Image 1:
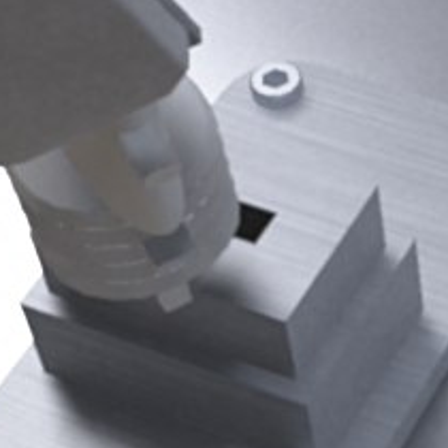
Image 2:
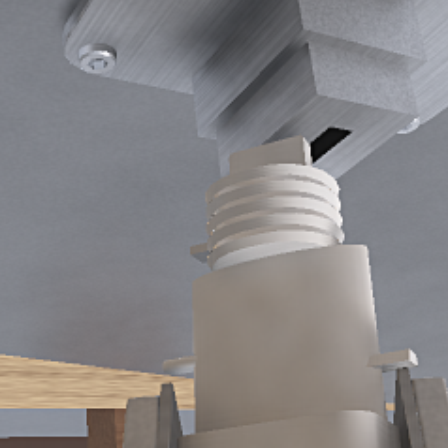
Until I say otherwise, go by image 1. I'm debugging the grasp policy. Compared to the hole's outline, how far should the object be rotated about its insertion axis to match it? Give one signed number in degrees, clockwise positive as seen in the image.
-35°
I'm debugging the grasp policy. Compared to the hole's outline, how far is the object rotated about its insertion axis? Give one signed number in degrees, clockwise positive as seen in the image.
35°
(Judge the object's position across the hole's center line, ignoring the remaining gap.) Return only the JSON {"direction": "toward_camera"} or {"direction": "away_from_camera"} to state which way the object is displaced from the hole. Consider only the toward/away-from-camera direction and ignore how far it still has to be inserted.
{"direction": "toward_camera"}
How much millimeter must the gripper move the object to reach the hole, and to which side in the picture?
5.4 mm to the right
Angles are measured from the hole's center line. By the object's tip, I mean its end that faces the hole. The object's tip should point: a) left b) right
a
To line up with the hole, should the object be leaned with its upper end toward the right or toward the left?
Its upper end should be leaned toward the right.
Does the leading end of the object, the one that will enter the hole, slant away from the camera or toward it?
away
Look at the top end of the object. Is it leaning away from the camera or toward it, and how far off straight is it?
Toward the camera, 4 degrees
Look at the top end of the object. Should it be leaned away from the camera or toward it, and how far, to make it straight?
Away from the camera, 4 degrees
